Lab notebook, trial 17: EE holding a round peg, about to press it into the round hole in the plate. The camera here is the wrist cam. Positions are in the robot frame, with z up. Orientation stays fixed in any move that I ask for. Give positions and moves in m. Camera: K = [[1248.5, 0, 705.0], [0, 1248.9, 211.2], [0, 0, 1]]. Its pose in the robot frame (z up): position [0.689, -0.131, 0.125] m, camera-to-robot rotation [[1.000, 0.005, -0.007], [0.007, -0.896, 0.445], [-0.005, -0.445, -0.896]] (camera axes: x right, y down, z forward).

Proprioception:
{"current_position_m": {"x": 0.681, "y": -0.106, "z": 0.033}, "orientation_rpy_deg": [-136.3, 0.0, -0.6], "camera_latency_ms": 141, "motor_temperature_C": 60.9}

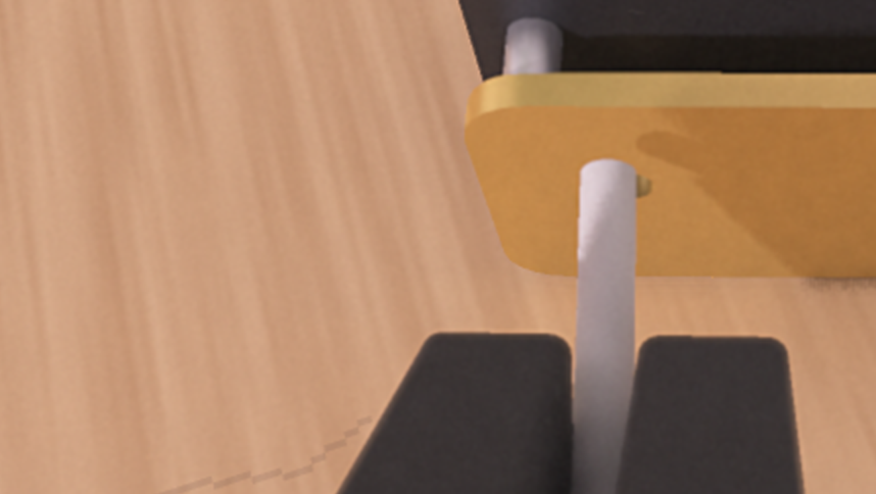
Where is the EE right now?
{"x": 0.681, "y": -0.106, "z": 0.033}
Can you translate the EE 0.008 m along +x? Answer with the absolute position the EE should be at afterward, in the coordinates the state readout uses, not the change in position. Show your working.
Now at {"x": 0.681, "y": -0.106, "z": 0.033}
Move by {"x": 0.008, "y": 0.000, "z": 0.000}
x: 0.681 + 0.008 = 0.689
y: -0.106 + 0.000 = -0.106
z: 0.033 + 0.000 = 0.033
Final answer: {"x": 0.689, "y": -0.106, "z": 0.033}
